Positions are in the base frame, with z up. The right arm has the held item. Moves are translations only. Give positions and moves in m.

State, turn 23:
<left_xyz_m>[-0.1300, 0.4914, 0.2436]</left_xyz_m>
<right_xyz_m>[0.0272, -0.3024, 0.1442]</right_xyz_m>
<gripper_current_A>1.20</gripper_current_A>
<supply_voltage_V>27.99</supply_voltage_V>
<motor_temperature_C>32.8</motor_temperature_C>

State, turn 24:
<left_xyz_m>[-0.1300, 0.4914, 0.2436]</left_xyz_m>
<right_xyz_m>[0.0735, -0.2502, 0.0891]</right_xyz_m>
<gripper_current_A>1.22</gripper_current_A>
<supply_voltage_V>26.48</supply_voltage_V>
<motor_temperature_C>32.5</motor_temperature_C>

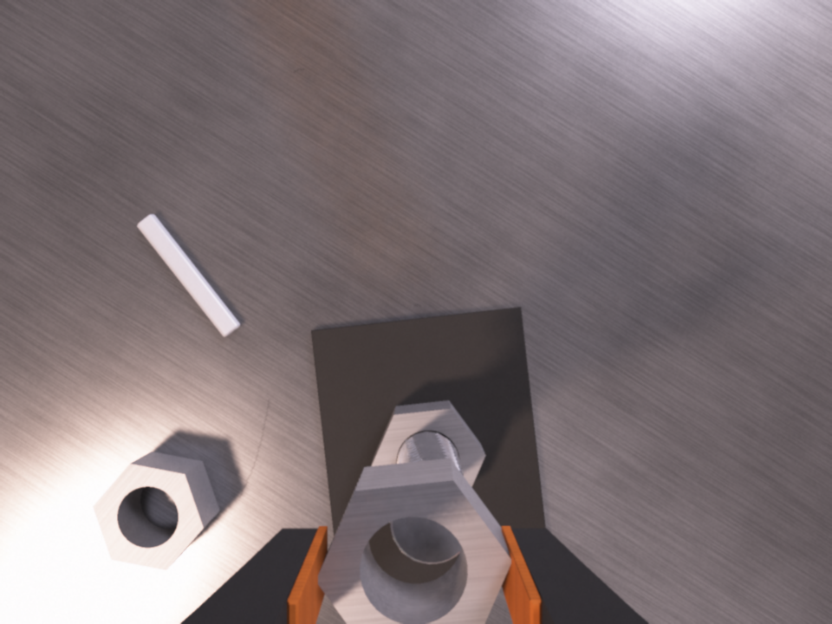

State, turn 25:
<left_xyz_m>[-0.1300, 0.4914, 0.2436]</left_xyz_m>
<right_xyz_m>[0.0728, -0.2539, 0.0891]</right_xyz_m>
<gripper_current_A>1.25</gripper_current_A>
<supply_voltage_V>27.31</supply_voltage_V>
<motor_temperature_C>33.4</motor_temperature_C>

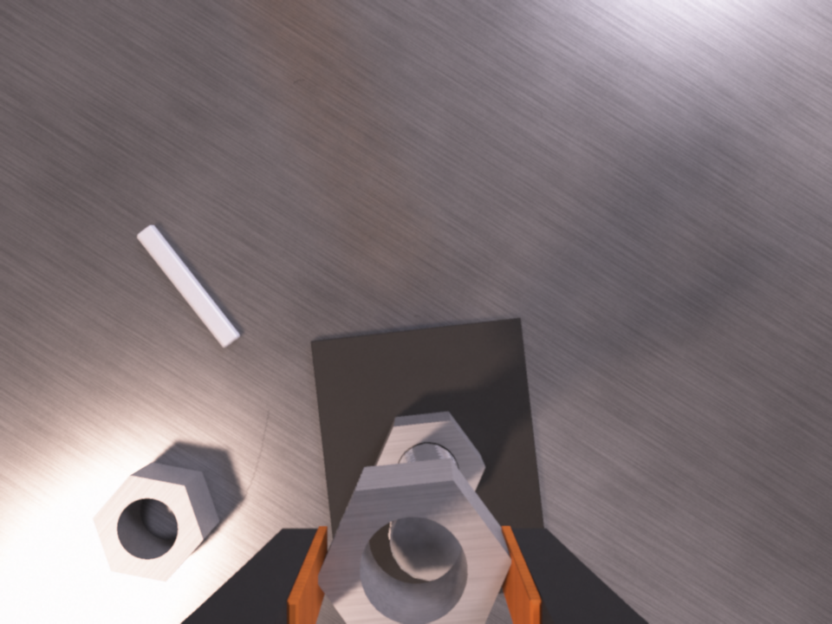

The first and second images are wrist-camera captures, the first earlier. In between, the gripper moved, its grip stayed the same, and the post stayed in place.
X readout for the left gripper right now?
-0.1300 m
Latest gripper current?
1.25 A
